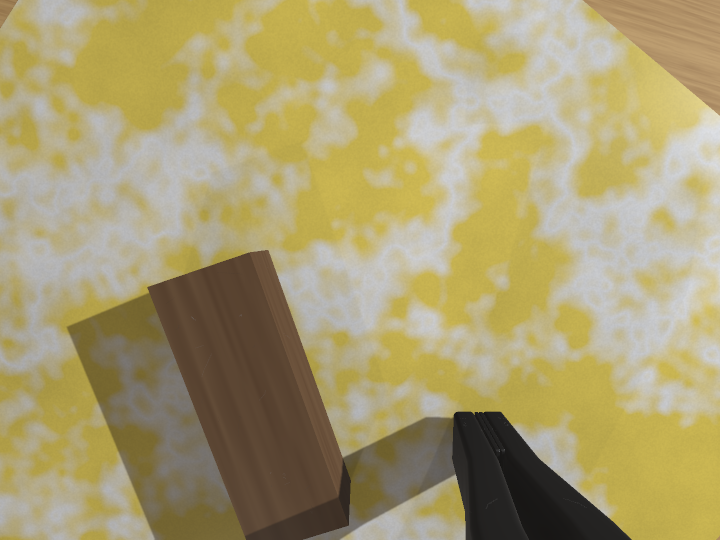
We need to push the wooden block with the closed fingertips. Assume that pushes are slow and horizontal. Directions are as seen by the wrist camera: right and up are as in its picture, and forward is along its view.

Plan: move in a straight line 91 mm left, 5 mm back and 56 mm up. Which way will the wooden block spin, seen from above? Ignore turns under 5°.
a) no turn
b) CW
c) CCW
c

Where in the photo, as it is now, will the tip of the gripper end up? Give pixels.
(226, 286)
